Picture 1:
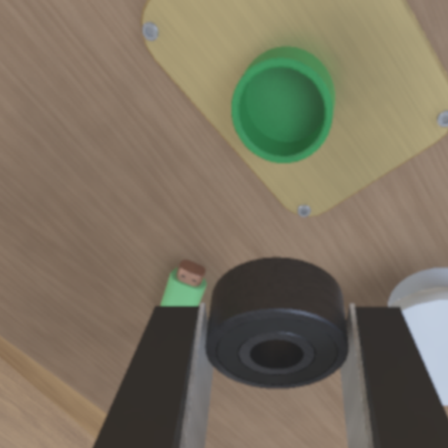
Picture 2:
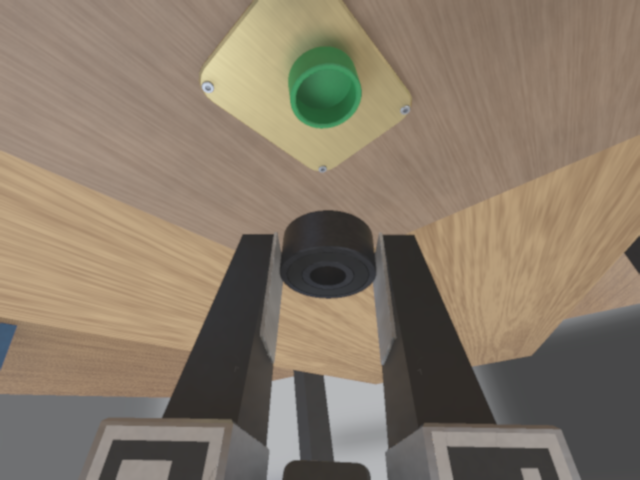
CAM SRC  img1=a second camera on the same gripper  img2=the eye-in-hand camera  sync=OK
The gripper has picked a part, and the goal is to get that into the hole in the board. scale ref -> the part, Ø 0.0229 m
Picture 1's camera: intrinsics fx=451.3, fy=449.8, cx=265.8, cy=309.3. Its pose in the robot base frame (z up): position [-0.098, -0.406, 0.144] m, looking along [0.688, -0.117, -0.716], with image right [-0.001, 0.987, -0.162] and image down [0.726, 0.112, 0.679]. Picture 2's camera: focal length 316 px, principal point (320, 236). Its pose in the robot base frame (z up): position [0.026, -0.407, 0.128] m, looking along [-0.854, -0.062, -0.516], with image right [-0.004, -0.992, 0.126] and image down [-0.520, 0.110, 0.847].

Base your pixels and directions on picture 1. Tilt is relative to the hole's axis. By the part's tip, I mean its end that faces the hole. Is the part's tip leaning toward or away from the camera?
It's leaning toward the camera.
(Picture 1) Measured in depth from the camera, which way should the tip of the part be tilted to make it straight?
Away from the camera
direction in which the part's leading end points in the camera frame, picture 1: [0.02, -0.78, 0.63]
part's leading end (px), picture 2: (328, 240)
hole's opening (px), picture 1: (281, 115)
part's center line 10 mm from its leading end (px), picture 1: (276, 351)
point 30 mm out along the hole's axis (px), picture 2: (338, 155)
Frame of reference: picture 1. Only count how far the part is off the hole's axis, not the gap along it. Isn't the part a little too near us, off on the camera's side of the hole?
No
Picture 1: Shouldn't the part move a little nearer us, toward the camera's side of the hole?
Yes
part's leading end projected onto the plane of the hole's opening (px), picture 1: (311, 144)
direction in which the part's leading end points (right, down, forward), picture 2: [0.02, -0.78, 0.63]
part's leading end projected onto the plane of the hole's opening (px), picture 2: (302, 84)
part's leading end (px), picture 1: (276, 303)
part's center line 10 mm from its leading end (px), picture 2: (327, 274)
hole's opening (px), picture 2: (326, 99)
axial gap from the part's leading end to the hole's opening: 67.3 mm
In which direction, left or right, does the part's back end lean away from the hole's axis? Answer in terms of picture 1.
right
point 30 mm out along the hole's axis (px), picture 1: (262, 164)
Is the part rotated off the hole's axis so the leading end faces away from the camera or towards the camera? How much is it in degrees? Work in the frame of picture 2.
9° away
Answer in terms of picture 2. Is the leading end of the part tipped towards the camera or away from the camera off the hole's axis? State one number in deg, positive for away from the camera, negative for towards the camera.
9
